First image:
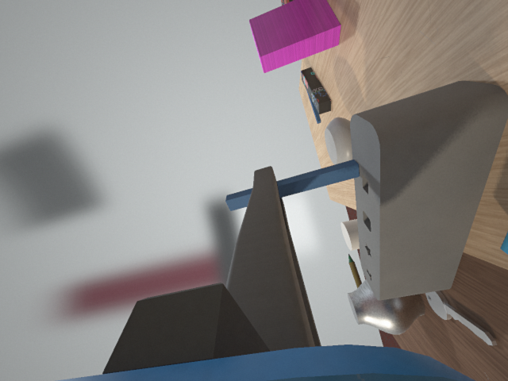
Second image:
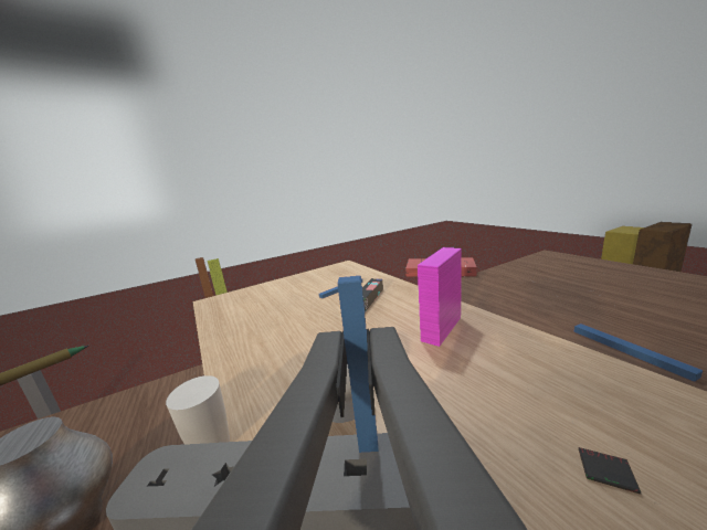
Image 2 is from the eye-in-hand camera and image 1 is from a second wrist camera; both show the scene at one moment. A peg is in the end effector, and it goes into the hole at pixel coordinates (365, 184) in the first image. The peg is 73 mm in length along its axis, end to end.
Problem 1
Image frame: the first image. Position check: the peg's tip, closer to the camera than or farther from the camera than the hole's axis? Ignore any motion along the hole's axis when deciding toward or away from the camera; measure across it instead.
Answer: farther

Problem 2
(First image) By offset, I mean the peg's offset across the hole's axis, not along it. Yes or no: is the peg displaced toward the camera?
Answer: No

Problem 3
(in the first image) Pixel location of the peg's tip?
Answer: [357, 167]

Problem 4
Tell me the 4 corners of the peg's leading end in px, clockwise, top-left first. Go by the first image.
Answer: [354, 159], [359, 163], [359, 176], [355, 171]

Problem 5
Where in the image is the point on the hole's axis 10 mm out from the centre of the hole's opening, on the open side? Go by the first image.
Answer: [344, 189]

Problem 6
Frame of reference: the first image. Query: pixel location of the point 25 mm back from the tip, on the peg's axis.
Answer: [309, 180]

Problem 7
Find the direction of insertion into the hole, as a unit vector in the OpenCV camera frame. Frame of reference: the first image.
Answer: [0.95, -0.27, -0.17]

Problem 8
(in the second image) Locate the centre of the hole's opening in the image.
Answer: [355, 467]

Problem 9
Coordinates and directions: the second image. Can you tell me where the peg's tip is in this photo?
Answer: [368, 446]

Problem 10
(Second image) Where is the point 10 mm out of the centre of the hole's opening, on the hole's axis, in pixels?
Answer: [352, 447]

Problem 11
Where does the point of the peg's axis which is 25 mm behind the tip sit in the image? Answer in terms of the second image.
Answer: [362, 396]

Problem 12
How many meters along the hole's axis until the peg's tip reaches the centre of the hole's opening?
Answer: 0.000 m

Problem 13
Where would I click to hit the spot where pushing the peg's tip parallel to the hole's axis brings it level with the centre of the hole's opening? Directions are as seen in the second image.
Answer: [368, 446]

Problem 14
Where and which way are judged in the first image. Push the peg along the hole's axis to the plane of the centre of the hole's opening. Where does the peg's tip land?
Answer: [357, 167]
